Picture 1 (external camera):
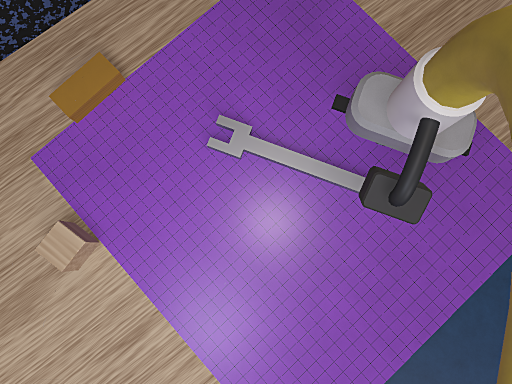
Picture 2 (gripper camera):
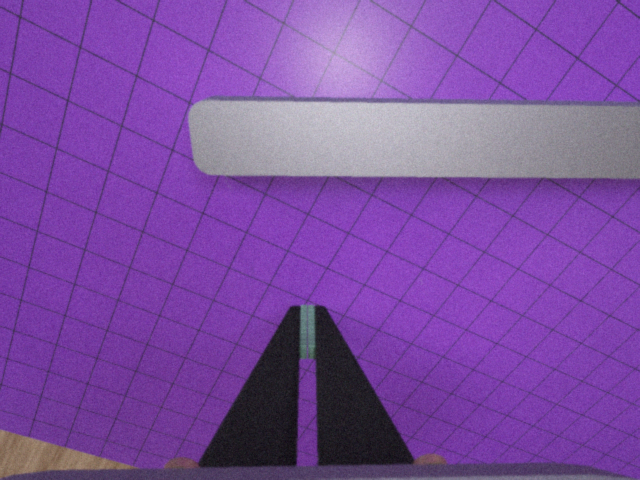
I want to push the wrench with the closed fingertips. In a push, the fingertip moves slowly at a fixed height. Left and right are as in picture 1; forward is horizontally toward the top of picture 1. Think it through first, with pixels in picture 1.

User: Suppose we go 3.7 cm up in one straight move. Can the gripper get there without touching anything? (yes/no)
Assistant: Path of the gripper's tip: (380, 142) to (391, 133)
Height above the table: 0.4 cm to 4.1 cm
Nothing is in the way.
Answer: yes
